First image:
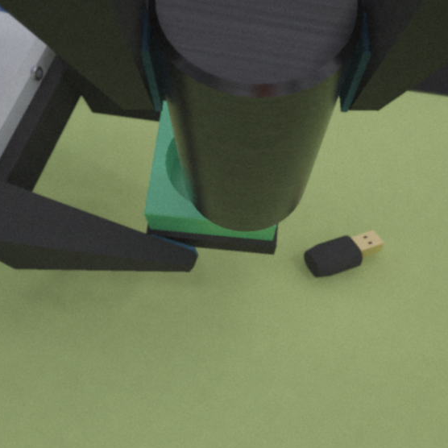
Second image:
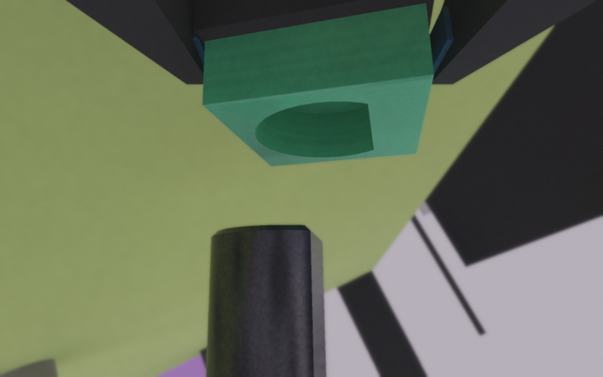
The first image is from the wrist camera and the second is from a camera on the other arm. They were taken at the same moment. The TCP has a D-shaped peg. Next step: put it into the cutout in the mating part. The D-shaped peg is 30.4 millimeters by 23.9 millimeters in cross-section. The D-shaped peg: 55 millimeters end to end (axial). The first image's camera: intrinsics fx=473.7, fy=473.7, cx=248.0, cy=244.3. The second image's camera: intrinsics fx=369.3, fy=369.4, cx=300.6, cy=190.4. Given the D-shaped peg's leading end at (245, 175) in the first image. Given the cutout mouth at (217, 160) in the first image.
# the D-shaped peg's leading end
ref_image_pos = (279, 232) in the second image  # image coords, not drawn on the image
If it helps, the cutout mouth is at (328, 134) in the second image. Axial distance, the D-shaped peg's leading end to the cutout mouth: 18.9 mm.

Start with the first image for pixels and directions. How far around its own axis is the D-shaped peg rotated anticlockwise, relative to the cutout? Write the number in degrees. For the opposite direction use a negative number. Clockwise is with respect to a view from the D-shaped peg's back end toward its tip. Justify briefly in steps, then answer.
Across its tip, its midline runs from (190, 166) to (300, 185)
Matched to the cutout, that would run from (189, 170) to (300, 181)
So it's rolled about 5° clockwise
So: -5
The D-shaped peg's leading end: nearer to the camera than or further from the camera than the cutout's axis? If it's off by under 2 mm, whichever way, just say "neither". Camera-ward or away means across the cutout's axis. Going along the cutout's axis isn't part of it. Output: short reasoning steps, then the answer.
The first image: tip at (245, 175), cutout at (217, 160)
The second image: tip at (279, 232), cutout at (328, 134)
Let g be the gap along the axis, d the offset away from the first image's camera, and s the offset to the right in the first image
s ≈ 7.6 mm
In the first image it looks -4.0 mm out along the axis: 0.47 g + 0.88 d - 0.05 s = -4.0
In the second image it looks 21.5 mm out along the axis: 0.93 g - 0.09 d + 0.35 s = 21.5
Solving: g = 18.9 mm, d = -14.2 mm
So: nearer
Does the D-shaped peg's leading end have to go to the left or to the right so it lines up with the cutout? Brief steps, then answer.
Tip at (245, 175), cutout at (217, 160)
Gap along the axis ≈ 18.9 mm
Pushed straight in, it lands at (243, 205)
Its miss has a component of 26.0 px to the right
Scale that way ≈ 3.43 px/mm
Offset = 26.0 / 3.43 = 7.6 mm
So: left
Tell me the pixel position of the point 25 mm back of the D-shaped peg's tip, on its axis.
(248, 119)
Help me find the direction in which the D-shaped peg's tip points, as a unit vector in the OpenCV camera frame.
[-0.04, 0.31, 0.95]
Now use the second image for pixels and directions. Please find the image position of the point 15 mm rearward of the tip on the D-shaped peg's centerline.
(279, 301)
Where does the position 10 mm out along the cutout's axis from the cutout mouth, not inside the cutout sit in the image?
(330, 181)
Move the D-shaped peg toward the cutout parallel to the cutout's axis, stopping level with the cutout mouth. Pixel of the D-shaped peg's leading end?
(278, 153)
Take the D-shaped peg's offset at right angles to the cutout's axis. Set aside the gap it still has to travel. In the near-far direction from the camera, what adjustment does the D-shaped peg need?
Move it nearer the camera.
